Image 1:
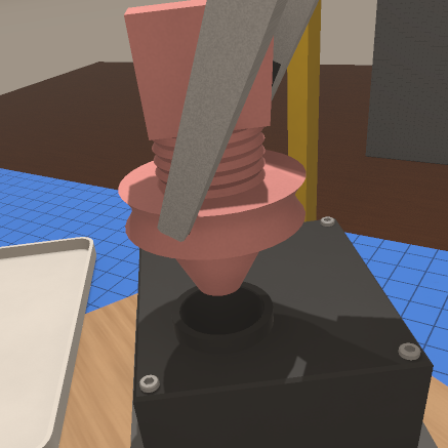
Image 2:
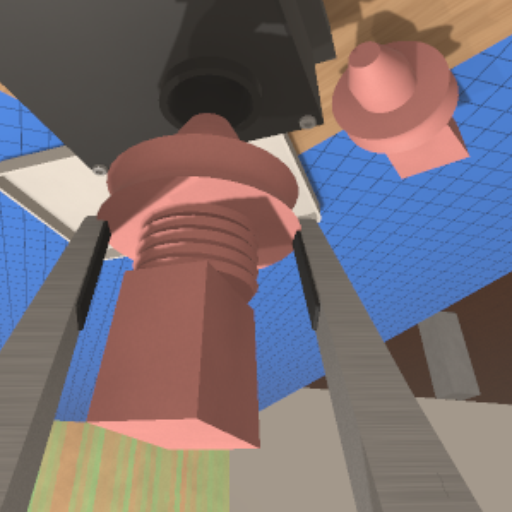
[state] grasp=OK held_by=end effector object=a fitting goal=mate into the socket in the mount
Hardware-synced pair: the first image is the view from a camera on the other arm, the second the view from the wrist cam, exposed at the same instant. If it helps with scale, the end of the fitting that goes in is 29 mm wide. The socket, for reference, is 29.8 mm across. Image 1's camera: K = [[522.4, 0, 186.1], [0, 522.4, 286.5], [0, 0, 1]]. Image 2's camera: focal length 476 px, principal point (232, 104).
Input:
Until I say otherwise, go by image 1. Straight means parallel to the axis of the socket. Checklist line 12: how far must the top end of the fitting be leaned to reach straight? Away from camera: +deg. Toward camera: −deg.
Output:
-1.5°
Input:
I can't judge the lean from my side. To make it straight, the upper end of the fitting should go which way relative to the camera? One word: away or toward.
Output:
toward
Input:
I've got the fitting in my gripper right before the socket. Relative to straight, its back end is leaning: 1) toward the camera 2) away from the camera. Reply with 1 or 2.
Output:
2
